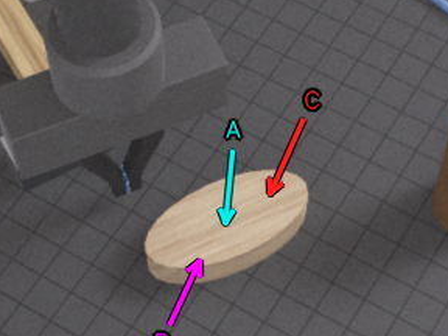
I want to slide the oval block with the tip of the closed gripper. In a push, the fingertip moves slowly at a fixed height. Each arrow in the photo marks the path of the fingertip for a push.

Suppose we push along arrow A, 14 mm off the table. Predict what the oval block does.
It slides along with almost no turn.

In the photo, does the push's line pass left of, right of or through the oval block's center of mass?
Through it

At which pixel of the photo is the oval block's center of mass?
[227, 226]

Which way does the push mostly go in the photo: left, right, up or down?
down

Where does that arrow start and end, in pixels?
From [232, 151] to [225, 222]
